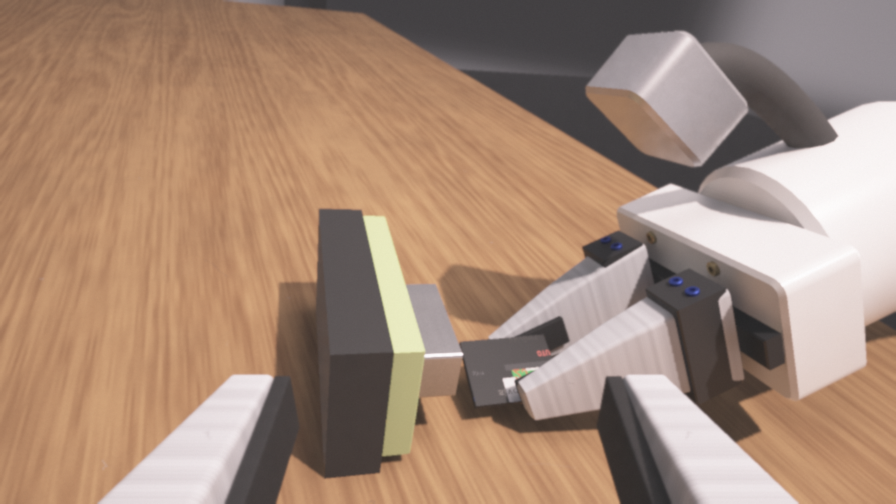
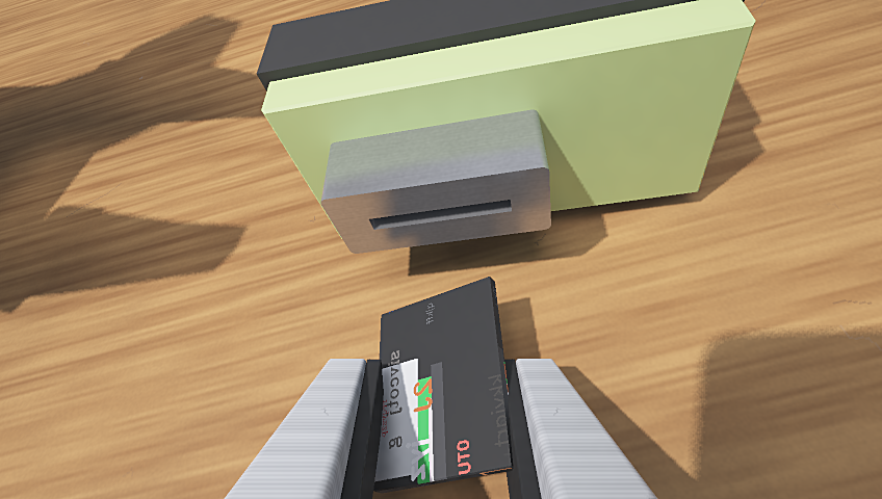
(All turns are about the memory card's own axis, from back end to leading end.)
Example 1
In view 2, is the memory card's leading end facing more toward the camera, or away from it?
away
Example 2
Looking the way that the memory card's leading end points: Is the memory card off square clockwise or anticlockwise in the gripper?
anticlockwise
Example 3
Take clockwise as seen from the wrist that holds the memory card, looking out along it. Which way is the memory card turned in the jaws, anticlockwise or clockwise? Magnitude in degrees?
anticlockwise, 32°
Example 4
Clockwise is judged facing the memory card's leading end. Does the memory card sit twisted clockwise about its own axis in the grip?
yes
